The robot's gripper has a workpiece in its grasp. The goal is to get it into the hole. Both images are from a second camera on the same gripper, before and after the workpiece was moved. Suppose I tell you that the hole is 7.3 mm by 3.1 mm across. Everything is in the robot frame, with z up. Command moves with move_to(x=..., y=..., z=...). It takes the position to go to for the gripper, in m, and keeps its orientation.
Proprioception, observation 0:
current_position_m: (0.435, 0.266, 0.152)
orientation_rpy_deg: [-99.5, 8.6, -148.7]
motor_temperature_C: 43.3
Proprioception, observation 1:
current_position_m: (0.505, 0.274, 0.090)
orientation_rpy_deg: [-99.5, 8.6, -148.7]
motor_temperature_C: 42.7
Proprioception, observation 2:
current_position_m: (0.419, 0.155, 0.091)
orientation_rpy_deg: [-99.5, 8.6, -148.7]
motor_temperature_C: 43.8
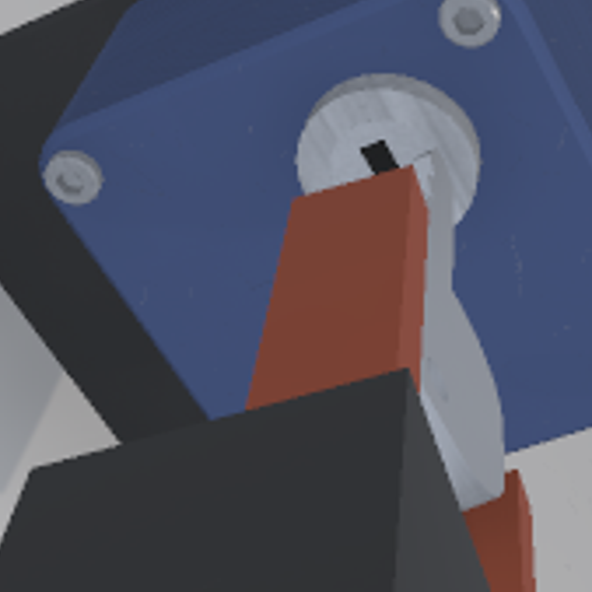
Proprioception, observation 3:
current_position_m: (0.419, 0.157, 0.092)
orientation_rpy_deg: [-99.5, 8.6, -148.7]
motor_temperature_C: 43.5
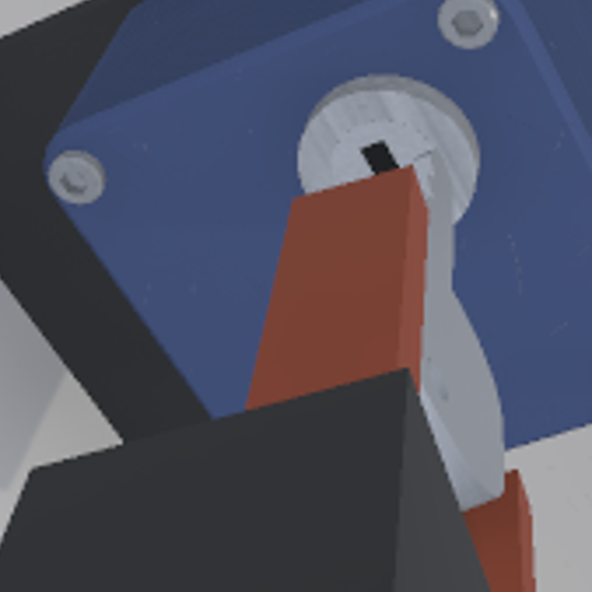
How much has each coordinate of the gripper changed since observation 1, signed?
(-0.086, -0.117, 0.002)
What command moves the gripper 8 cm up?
move_to(x=0.419, y=0.157, z=0.172)
